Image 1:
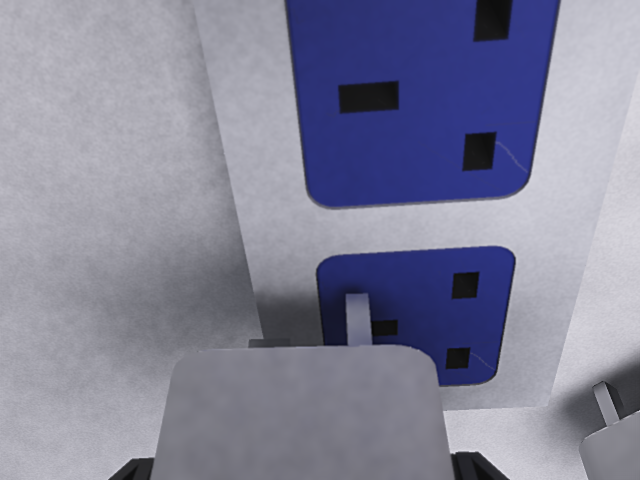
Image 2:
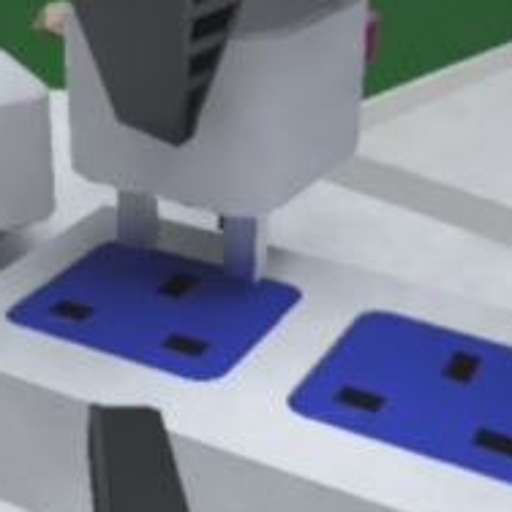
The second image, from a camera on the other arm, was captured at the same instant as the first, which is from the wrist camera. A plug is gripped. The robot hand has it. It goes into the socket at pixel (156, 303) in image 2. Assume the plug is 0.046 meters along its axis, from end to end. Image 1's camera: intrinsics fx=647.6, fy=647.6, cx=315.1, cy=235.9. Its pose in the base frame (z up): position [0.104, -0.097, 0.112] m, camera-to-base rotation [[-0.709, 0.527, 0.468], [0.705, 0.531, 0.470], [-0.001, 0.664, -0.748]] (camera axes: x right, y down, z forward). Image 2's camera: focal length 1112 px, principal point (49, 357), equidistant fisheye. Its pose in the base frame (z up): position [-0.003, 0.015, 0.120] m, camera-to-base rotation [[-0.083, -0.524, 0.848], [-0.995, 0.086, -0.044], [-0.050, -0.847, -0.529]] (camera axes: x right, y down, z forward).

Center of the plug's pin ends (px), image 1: (308, 342)
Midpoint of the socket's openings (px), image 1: (413, 326)
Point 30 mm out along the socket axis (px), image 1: (433, 466)
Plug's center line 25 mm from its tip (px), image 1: (306, 459)
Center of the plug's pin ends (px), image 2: (216, 241)
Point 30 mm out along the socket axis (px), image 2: (155, 138)
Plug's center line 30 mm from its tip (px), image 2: (219, 85)
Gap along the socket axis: 3.1 mm
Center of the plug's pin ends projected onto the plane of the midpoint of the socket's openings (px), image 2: (216, 256)
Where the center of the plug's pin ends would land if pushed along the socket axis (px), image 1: (308, 330)

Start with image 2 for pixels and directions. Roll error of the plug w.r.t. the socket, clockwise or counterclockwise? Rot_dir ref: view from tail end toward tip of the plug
Clockwise

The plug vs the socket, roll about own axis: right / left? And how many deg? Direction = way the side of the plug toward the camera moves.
Left, 2°

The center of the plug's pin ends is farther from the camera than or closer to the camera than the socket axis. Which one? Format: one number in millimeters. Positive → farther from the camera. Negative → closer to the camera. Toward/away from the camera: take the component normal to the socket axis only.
+18.1

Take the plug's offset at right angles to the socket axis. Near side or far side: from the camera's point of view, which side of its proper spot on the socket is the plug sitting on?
Far side

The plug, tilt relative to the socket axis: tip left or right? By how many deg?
0°

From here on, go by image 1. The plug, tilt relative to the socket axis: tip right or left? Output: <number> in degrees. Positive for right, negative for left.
0
